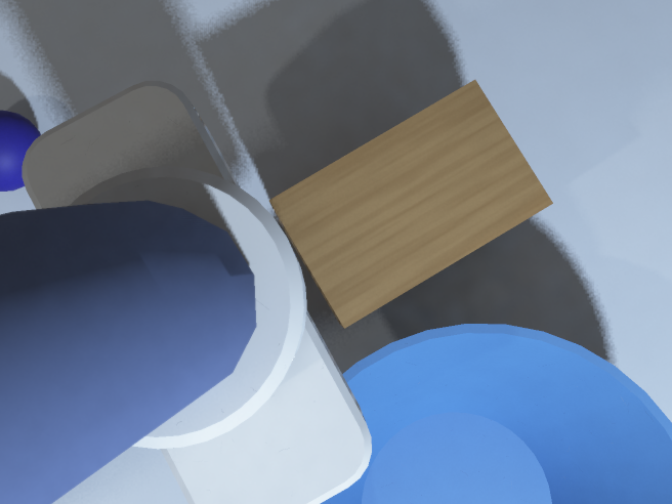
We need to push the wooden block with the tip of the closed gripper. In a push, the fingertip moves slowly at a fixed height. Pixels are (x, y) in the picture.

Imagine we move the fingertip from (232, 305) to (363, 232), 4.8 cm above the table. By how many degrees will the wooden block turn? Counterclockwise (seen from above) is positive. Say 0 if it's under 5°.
0
